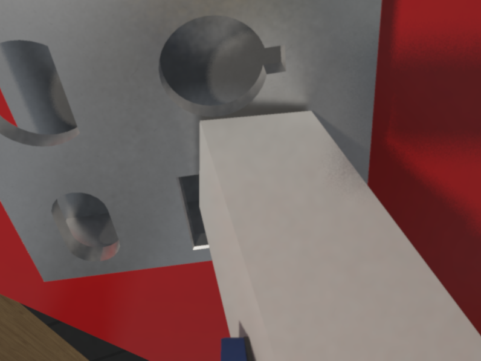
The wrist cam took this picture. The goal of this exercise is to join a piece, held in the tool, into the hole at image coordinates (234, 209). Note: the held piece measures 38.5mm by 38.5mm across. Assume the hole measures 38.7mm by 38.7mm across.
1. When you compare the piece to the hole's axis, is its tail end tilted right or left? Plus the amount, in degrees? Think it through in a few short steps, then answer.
Tip at (251, 158)
50 mm back along its center line: (303, 275)
If it were straight, that would be at (277, 273)
The difference has a component of 25.8 px right
At about 3.86 px/mm, that's 25.8 / 3.86 = 6.7 mm
Its tail end leans asin(6.7 / 50) = 8° that way, so its tip points left
=> Right, 8 degrees
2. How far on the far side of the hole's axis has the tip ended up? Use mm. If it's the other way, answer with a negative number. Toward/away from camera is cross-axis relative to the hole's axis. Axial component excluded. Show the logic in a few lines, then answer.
Tip at (251, 158), hole at (234, 209)
Gap along the axis ≈ 3.4 mm
Pushed straight in, it lands at (250, 153)
Its miss has a component of 52.3 px towards the camera
Scale that way ≈ 2.01 px/mm
Offset = 52.3 / 2.01 = 26.0 mm
=> -26.0
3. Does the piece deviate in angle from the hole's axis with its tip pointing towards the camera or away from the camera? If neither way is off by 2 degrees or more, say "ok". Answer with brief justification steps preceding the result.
Tip at (251, 158)
50 mm back along its center line: (303, 275)
If it were straight, that would be at (277, 273)
The difference has a component of 8.1 px away from the camera
At about 2.5 px/mm, that's 8.1 / 2.5 = 3.2 mm
Its tail end leans asin(3.2 / 50) = 4° that way, so its tip points towards the camera
=> Towards
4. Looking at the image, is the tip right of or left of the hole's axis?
Right
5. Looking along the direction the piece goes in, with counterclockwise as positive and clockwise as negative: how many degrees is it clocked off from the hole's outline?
-9°
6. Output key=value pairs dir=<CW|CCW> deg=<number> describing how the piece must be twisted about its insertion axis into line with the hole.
dir=CCW deg=9
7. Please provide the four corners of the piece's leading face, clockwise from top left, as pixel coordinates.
(202, 121), (306, 112), (292, 190), (201, 201)
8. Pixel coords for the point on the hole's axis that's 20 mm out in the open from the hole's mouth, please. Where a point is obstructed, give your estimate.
(239, 247)
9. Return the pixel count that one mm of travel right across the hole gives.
2.5
